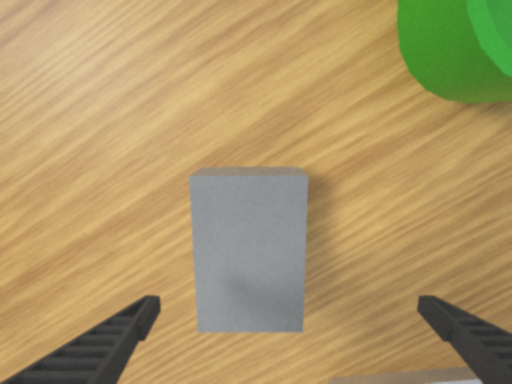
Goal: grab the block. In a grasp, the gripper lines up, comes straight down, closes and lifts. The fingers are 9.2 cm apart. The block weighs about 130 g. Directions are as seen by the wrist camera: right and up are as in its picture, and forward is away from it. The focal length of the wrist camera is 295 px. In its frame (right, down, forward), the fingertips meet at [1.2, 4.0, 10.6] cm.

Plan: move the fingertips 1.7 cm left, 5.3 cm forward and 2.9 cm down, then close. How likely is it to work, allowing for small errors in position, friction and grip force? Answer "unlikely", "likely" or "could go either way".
could go either way

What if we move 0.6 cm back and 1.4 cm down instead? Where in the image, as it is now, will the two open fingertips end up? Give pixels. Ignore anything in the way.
[155, 350] and [426, 350]

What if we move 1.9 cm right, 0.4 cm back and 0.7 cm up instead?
[210, 286] and [477, 286]
